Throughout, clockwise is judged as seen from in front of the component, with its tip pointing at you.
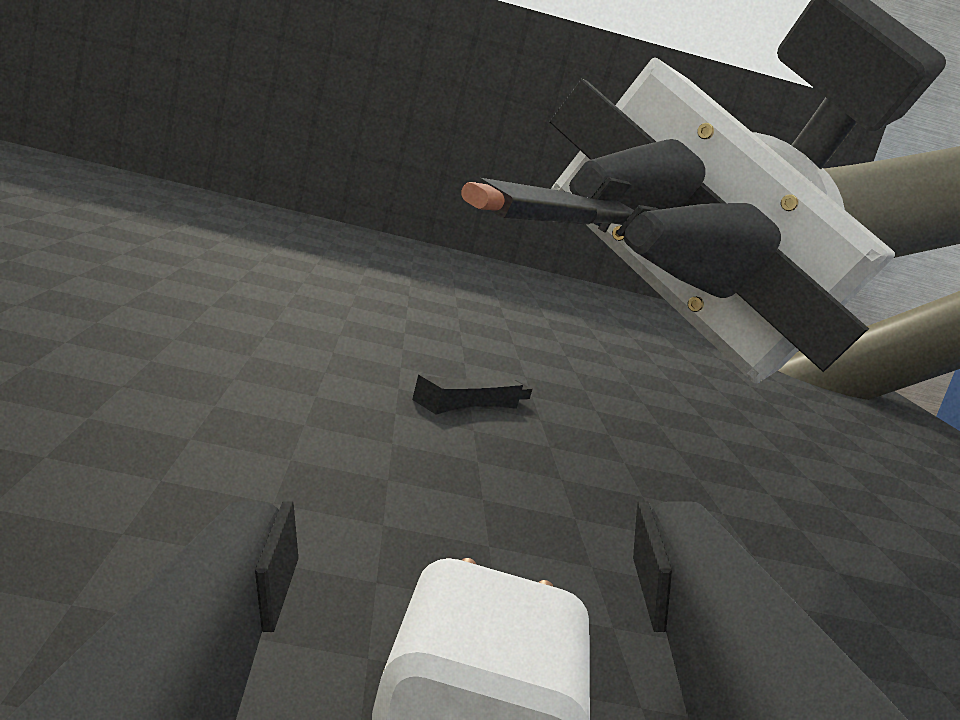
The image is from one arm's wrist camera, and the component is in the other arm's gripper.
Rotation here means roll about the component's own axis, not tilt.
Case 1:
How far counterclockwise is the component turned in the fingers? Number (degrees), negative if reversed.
12
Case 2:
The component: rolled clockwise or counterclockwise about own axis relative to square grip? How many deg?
counterclockwise, 12 degrees
